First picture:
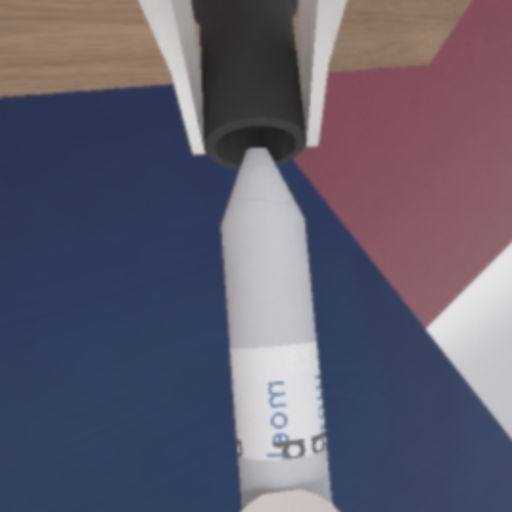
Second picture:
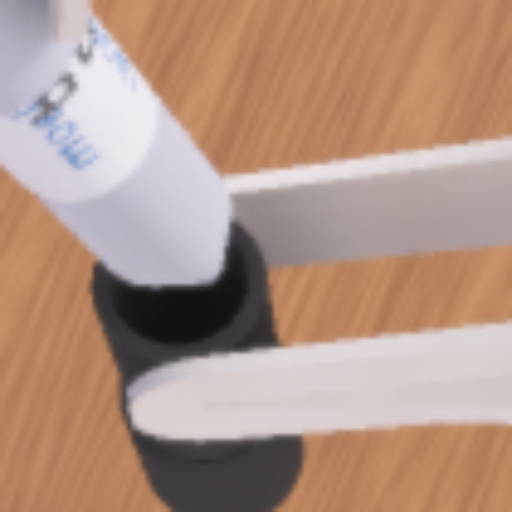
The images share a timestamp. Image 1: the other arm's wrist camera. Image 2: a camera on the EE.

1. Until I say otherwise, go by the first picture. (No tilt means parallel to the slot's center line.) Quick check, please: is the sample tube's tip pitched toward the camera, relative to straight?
Yes
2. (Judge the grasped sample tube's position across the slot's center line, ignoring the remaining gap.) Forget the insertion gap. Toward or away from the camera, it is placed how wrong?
Too much toward the camera
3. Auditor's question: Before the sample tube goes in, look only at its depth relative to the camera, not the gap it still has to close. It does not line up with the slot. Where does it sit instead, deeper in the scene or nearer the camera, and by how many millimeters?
Nearer the camera, 3 mm
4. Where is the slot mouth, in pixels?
[255, 146]
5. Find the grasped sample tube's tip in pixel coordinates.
[256, 150]
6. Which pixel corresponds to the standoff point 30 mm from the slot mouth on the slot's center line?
[267, 301]
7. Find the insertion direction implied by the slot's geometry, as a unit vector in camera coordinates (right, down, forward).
[-0.07, -0.91, 0.41]
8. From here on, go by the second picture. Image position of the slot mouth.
[178, 280]
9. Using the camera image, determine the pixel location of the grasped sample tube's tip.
[205, 267]
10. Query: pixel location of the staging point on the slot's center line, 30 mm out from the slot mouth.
[144, 150]
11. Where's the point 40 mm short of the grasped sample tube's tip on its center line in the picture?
[58, 104]
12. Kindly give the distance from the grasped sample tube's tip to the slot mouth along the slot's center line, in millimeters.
3 mm
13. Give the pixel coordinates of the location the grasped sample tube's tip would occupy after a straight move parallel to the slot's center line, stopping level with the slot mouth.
[207, 277]
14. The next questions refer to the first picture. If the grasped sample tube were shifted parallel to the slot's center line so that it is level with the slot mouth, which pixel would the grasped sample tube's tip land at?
[255, 138]
